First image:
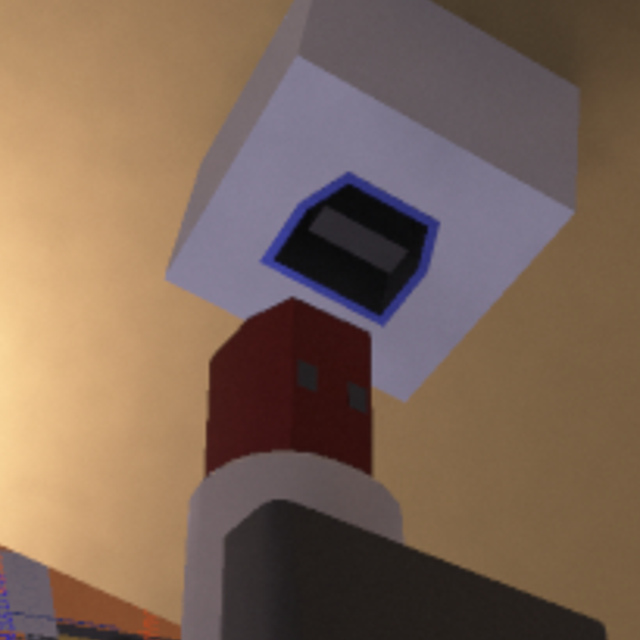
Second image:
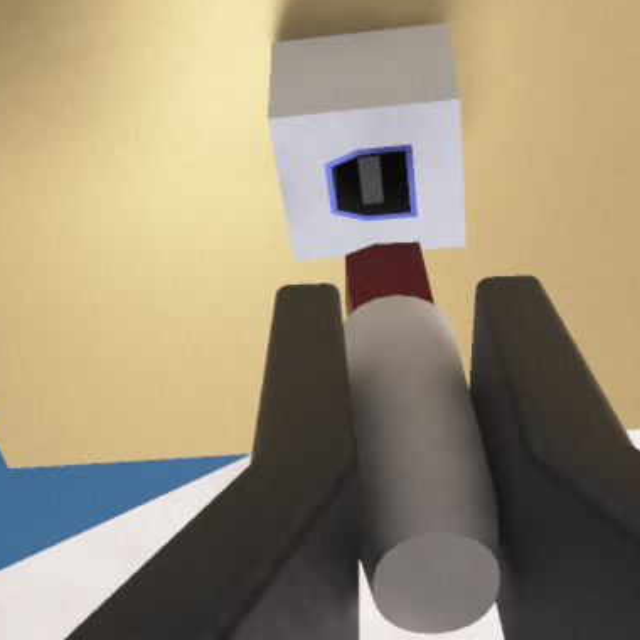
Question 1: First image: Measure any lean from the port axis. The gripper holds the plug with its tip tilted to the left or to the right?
The tip is tilted to the left.

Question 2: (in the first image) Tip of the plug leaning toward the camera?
Yes

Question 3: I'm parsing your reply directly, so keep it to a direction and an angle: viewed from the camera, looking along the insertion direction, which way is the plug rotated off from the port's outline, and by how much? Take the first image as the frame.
clockwise 6°

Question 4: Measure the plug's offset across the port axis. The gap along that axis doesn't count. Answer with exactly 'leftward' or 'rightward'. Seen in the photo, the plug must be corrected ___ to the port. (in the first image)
rightward

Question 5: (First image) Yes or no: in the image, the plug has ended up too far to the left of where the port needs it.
Yes
